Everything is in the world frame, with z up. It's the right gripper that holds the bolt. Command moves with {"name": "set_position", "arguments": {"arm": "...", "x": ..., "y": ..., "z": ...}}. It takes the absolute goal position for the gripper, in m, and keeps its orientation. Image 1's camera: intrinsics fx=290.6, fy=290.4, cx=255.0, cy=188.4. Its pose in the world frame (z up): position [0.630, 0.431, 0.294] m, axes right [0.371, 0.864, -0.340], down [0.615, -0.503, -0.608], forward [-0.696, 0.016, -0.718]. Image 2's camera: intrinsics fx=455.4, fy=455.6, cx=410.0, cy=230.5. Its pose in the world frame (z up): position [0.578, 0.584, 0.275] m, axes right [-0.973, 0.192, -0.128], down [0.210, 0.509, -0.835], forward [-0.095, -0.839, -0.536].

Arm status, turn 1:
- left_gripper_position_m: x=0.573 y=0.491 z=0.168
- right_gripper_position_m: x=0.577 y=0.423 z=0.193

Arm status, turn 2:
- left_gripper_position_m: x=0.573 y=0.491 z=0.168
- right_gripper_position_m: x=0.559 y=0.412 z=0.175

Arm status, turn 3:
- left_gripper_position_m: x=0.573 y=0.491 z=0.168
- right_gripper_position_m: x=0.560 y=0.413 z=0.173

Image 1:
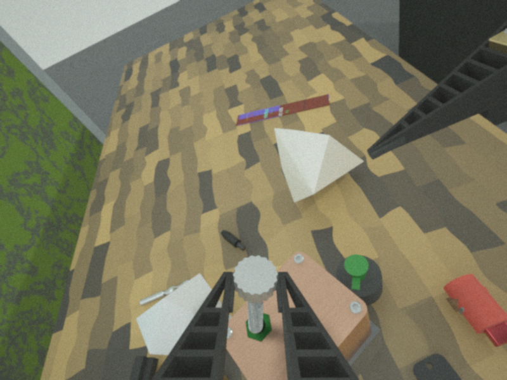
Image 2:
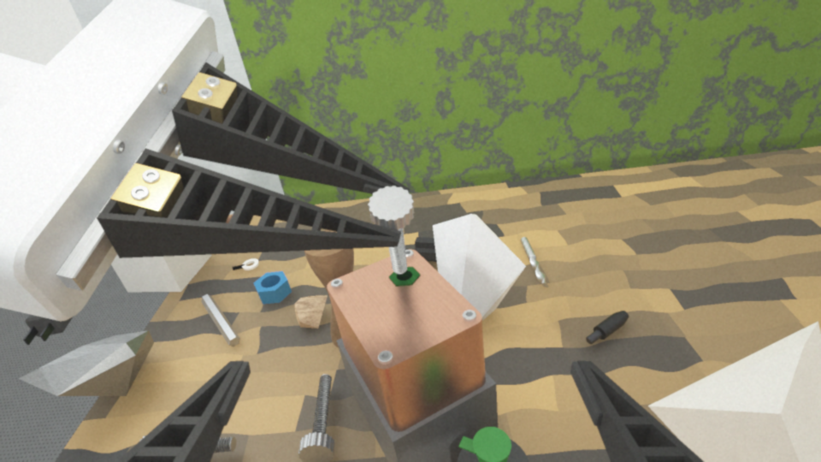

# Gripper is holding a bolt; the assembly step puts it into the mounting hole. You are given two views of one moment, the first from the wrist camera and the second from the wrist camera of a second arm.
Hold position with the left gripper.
{"name": "set_position", "arguments": {"arm": "left", "x": 0.573, "y": 0.491, "z": 0.168}}
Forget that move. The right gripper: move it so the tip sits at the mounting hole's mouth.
{"name": "set_position", "arguments": {"arm": "right", "x": 0.558, "y": 0.413, "z": 0.168}}
